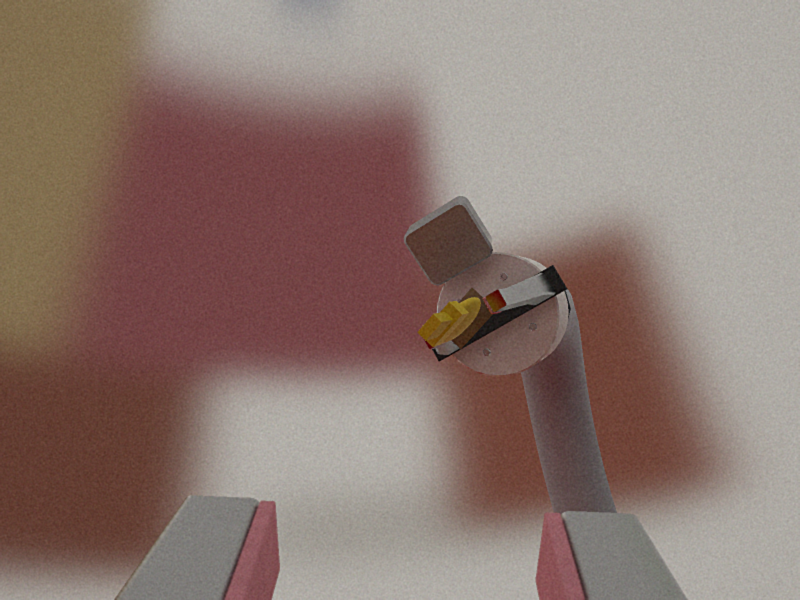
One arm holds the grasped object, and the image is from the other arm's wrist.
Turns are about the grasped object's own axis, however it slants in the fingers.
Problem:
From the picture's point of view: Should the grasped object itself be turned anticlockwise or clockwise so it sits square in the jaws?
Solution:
clockwise
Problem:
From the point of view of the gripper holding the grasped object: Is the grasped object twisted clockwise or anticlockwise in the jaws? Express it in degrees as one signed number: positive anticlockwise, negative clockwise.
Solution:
-17
